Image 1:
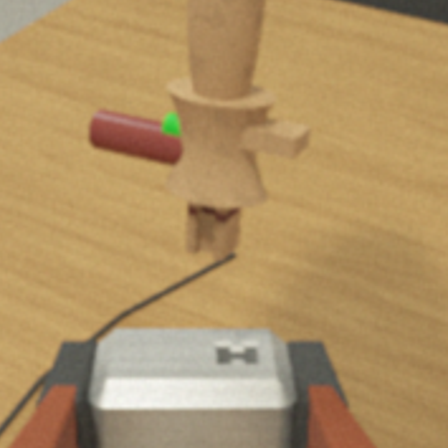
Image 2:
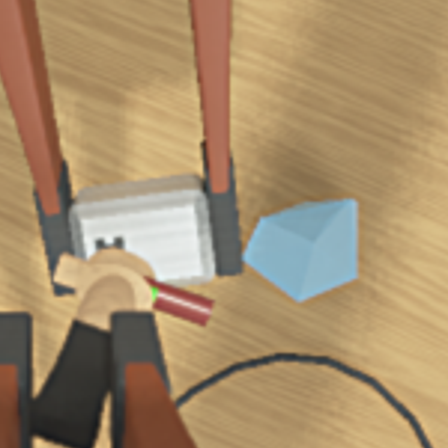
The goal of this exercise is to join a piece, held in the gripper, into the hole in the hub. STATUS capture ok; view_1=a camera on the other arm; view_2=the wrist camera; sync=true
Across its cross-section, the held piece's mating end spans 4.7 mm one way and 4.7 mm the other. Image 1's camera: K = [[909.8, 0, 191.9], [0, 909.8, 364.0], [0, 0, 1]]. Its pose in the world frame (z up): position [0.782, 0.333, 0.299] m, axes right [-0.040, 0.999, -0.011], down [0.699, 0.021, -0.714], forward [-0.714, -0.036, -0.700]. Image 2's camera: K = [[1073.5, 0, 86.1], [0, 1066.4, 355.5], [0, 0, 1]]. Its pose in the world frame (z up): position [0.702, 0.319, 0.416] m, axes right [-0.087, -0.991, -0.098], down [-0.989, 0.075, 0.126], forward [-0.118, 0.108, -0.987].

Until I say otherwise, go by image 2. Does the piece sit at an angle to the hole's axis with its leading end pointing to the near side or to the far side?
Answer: far side
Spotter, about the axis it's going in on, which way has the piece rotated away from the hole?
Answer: Clockwise
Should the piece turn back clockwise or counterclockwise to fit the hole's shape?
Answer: counterclockwise
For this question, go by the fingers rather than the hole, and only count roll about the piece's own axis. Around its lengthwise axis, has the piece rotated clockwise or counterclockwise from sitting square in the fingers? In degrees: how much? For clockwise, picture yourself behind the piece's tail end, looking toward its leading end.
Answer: Can't tell exactly from this view: somewhere between 43 degrees clockwise and 14 degrees clockwise. I'd look again from closer, or from another side.
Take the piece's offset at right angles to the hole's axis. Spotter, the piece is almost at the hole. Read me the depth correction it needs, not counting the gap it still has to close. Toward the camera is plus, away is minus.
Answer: -2.4 mm
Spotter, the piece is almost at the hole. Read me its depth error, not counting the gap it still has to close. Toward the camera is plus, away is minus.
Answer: +2.4 mm
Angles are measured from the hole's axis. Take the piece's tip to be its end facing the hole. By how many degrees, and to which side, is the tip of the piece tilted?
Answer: 3° to the right
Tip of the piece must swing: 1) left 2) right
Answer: 1
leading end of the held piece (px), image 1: [212, 249]
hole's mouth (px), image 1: [237, 353]
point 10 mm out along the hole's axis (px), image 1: [239, 281]
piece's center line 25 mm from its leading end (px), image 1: [224, 29]
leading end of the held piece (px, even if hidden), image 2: [124, 265]
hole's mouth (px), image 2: [110, 251]
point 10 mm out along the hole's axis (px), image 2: [107, 267]
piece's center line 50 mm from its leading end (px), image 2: [90, 354]
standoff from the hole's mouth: 1.48 cm
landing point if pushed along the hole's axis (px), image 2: [127, 241]
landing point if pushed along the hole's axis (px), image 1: [211, 359]
